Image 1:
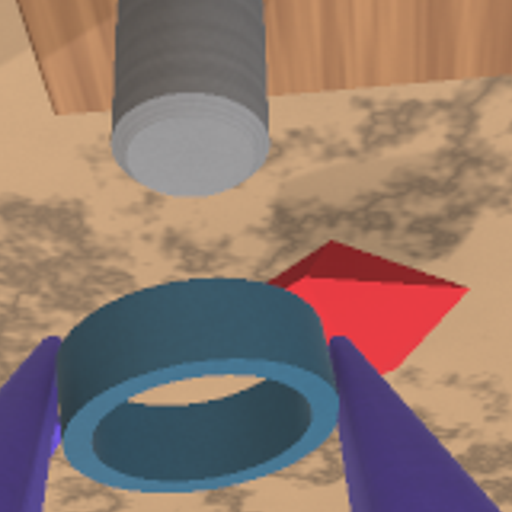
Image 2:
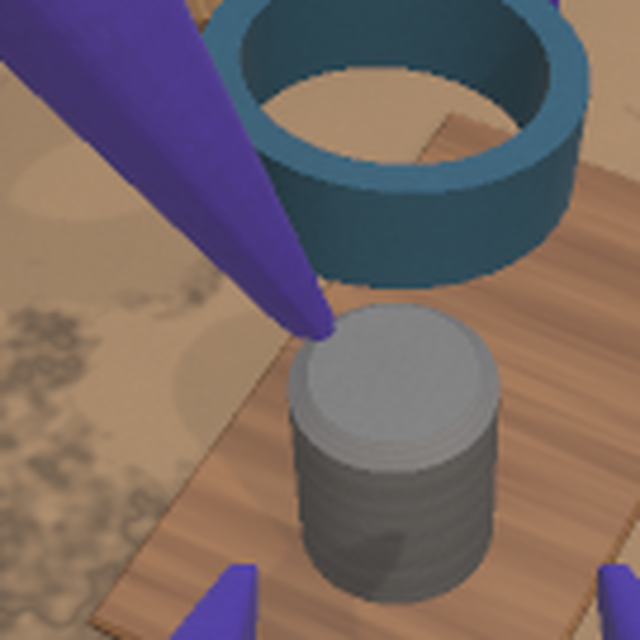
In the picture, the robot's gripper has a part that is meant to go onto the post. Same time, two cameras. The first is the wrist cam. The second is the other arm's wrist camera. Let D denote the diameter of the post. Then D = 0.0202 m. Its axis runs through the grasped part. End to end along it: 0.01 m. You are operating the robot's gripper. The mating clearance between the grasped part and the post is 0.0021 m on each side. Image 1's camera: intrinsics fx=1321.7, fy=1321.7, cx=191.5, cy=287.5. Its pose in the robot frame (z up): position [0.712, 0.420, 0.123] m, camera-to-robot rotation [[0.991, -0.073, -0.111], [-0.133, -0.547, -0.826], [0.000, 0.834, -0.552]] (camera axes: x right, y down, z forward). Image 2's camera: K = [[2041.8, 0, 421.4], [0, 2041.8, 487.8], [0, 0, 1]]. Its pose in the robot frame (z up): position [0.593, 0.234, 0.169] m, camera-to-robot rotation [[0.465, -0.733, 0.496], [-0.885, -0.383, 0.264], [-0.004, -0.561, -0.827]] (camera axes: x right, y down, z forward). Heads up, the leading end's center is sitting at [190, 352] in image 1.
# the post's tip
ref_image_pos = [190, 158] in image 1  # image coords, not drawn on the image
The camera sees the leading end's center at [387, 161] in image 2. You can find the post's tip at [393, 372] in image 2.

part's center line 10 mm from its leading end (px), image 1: [202, 430]
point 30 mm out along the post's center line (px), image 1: [190, 364]
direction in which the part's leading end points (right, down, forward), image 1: [-0.13, -0.83, 0.55]
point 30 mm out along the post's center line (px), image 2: [387, 148]
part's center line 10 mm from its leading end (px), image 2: [395, 63]
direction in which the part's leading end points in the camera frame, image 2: [-0.08, 0.65, 0.76]
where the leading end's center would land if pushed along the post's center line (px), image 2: [393, 371]
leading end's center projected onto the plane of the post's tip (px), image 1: [190, 158]
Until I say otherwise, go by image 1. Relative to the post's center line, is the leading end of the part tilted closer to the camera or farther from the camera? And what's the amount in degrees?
0.0°
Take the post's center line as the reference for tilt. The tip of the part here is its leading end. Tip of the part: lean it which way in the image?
Right
